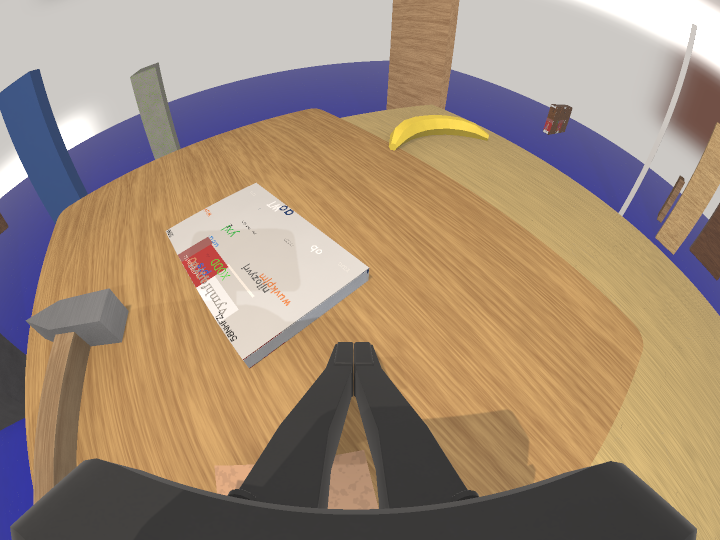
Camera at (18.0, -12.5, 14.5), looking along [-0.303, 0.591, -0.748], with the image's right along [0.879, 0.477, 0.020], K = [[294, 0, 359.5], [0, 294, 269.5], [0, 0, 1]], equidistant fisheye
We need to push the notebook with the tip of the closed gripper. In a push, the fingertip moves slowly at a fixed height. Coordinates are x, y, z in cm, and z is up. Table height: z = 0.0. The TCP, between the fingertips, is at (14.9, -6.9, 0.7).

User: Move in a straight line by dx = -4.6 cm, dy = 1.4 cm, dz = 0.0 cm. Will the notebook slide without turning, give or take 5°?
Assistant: Yes.

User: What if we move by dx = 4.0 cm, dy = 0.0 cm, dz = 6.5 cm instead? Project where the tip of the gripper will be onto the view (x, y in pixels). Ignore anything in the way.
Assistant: (469, 323)
